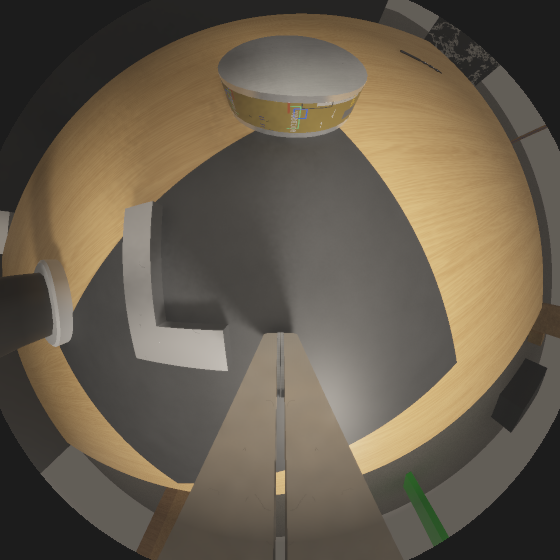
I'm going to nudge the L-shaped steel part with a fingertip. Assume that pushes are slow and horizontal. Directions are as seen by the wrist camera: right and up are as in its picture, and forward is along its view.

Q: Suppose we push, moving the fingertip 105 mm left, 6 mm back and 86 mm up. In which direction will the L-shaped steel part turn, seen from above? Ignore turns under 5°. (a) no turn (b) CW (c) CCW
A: c

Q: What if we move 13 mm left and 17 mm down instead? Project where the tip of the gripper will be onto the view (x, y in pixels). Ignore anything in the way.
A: (256, 366)

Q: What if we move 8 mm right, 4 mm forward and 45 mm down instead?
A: (294, 402)

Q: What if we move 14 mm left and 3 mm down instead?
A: (253, 342)
